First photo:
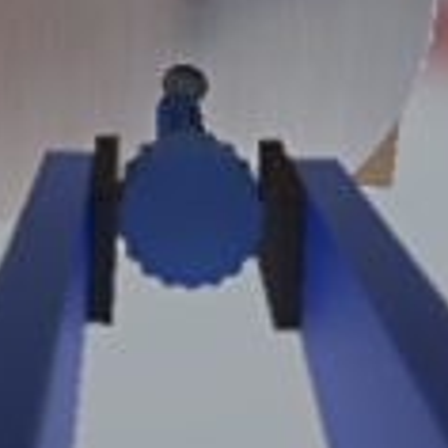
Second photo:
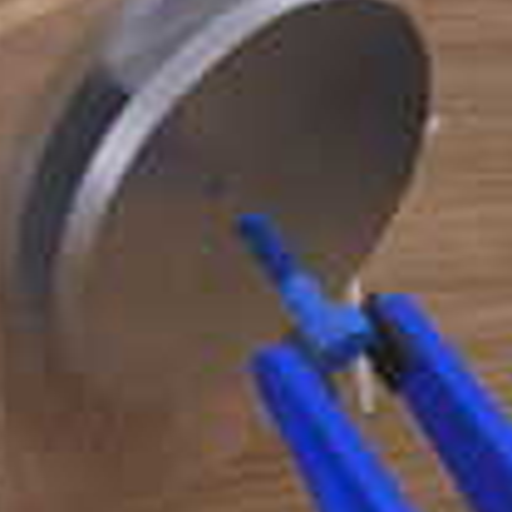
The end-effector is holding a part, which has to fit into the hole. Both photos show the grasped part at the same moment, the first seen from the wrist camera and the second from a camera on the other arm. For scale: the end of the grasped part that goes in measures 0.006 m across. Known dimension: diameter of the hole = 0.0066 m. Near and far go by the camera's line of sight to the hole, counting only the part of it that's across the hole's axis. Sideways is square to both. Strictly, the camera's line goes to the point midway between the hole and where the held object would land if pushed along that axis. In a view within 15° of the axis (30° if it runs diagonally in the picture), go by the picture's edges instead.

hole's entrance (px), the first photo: [184, 84]
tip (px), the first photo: [178, 111]
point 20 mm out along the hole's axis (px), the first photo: [163, 176]
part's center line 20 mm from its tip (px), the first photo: [185, 175]
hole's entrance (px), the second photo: [217, 184]
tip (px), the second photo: [249, 219]
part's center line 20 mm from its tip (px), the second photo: [308, 307]
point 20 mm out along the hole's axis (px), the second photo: [294, 243]
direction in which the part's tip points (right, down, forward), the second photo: [-0.54, -0.73, 0.41]
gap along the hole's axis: 9.0 mm
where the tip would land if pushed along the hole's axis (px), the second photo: [216, 192]
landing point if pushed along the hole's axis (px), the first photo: [187, 74]

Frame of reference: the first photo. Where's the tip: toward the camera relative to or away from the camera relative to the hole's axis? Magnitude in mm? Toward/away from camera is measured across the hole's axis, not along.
1.8 mm toward

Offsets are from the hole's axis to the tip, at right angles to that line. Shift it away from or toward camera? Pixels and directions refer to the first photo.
Away

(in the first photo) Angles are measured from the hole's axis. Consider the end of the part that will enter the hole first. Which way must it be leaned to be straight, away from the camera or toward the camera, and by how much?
Toward the camera, 17°

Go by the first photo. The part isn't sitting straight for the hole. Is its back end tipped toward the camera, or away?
Toward

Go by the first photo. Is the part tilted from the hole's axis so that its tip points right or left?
left

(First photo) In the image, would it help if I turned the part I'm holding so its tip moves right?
Yes

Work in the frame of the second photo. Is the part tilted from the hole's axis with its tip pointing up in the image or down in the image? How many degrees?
17 degrees up

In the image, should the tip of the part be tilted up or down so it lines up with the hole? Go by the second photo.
down

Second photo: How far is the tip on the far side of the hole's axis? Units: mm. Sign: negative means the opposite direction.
1.2

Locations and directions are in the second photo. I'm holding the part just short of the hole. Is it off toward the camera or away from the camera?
It's off away from the camera.
